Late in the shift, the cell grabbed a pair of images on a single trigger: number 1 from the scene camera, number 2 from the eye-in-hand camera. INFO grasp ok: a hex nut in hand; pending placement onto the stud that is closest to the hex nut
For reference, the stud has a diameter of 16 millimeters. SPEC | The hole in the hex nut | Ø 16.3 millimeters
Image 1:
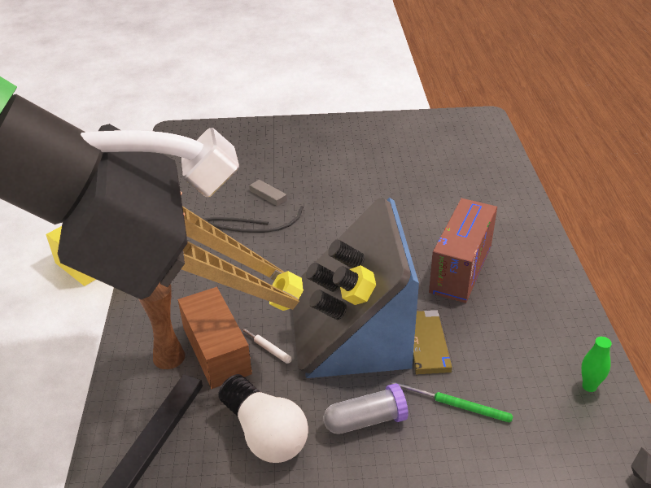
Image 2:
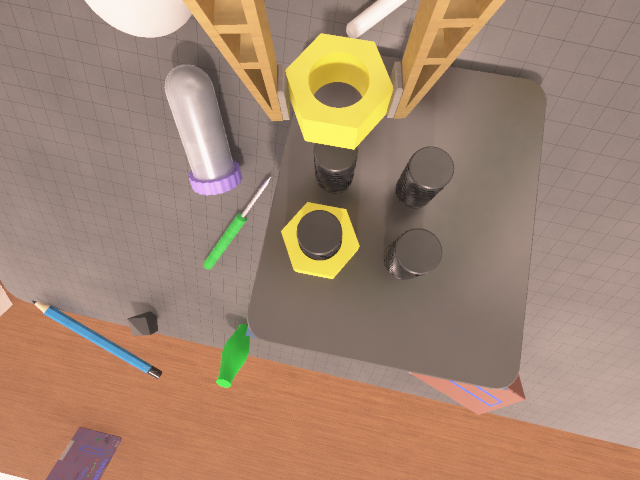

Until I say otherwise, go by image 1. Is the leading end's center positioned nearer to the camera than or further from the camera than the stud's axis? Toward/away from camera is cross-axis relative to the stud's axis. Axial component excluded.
Further
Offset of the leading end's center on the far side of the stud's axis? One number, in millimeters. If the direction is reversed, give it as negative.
3
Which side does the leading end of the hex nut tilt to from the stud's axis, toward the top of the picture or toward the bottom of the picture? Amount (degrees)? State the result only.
0°
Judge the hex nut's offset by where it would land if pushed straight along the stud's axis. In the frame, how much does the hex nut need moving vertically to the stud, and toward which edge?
6 mm, toward the top edge
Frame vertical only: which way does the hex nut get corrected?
Toward the top
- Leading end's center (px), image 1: (292, 294)
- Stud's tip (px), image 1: (315, 297)
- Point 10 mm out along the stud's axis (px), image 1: (305, 292)
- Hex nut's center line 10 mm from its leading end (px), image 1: (282, 289)
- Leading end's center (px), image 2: (337, 106)
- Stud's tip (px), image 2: (335, 150)
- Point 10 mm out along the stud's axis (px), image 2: (336, 137)
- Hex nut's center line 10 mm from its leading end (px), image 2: (338, 87)
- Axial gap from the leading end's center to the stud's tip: 18 mm
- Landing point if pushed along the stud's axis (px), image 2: (335, 133)
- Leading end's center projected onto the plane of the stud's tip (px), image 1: (310, 303)
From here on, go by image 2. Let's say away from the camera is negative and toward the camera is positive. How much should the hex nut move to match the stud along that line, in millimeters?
+6 mm
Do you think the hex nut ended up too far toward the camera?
No
